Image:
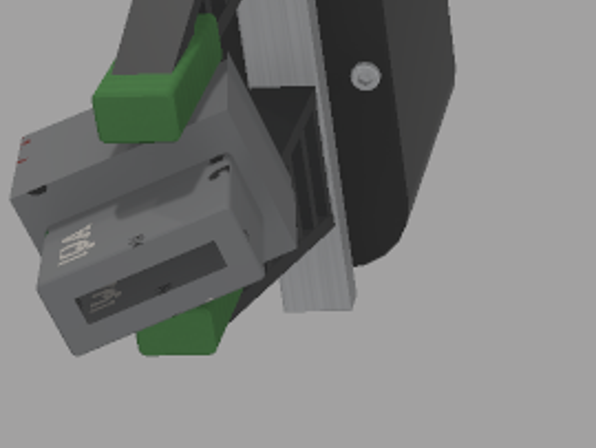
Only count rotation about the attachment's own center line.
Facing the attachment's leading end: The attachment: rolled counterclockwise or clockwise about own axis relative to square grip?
counterclockwise
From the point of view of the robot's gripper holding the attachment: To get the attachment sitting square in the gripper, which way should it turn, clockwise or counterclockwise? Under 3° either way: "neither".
counterclockwise
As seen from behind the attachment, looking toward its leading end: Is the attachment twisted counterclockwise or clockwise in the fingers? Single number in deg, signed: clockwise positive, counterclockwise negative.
16
